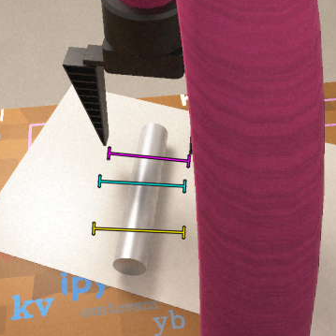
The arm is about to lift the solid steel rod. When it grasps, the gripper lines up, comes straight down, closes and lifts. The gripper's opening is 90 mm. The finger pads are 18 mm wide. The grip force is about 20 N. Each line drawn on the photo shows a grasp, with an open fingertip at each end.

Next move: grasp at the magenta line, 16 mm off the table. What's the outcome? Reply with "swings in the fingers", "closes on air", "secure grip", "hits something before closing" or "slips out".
swings in the fingers
